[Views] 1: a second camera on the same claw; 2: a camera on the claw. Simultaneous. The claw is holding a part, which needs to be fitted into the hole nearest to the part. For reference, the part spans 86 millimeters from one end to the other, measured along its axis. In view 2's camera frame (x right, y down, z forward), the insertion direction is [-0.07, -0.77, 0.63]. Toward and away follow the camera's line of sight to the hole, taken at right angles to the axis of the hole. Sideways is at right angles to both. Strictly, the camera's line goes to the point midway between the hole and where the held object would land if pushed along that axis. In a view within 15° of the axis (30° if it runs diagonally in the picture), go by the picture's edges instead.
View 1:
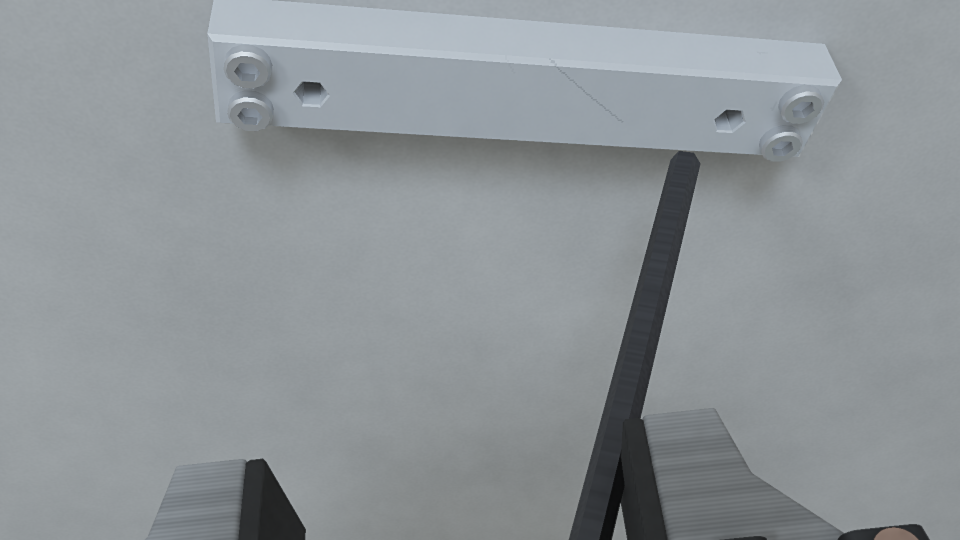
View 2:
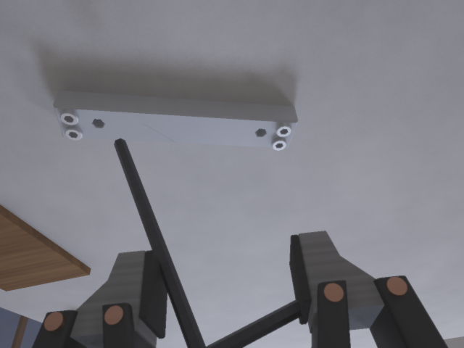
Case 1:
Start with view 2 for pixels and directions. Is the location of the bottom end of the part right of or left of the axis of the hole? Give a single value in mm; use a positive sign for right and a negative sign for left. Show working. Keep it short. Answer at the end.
Leading end at [119, 142], hole at [98, 123]
Gap along the axis ≈ 9.6 mm
Pushed straight in, it lands at [122, 124]
Its miss has a component of 24.2 px right
Scale that way ≈ 2.68 px/mm
Offset = 24.2 / 2.68 = 9.0 mm
Answer: 9.0
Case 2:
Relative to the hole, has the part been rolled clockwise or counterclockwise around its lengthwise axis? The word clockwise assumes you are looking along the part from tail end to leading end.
Counterclockwise
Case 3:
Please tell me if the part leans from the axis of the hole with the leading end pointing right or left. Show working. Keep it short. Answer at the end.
Leading end at [119, 142]
50 mm back along its center line: [160, 250]
If it were straight, that would be at [96, 262]
The difference has a component of 59.1 px right
At about 3.4 px/mm, that's 59.1 / 3.4 = 17.4 mm
Its tail end leans asin(17.4 / 50) = 20° that way, so its leading end points left
Answer: Left
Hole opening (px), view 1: [729, 121]
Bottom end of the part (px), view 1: [685, 160]
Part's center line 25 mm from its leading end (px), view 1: [655, 279]
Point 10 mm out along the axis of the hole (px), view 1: [744, 165]
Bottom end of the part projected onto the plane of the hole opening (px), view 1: [673, 118]
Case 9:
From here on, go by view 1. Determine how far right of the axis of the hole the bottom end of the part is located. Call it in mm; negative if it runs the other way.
-8.1
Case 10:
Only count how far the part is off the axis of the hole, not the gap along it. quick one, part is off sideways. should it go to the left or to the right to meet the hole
to the right
